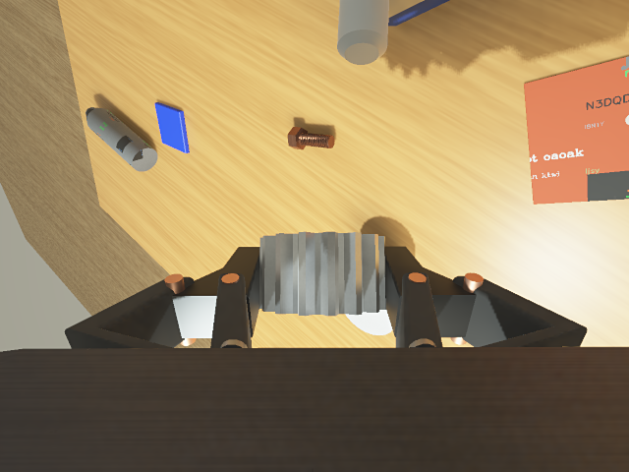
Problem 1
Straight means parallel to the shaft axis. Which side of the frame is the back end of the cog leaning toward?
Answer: Right
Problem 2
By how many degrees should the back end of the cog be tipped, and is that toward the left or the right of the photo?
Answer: 4°, toward the left.
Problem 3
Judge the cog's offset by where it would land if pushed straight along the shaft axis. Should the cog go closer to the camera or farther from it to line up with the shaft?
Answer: Closer
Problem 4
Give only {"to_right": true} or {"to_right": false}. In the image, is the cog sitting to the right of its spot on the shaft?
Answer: {"to_right": false}
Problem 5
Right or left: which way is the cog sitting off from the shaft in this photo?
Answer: left
